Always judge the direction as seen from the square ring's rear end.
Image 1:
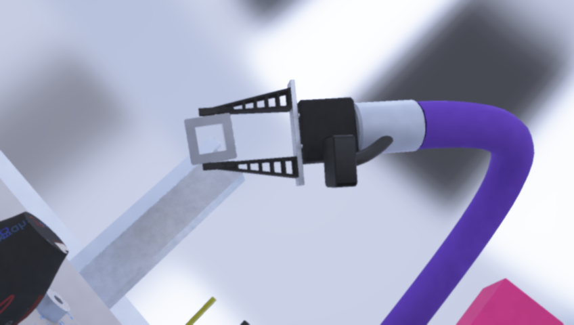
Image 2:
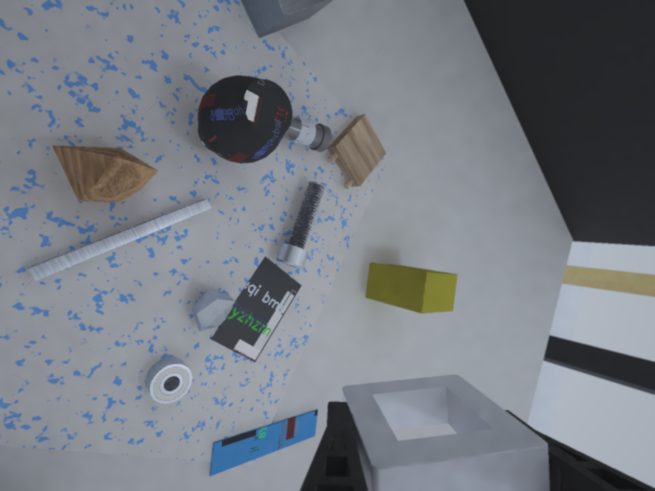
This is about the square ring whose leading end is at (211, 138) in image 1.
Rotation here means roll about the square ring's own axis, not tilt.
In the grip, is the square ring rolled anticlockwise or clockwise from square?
clockwise
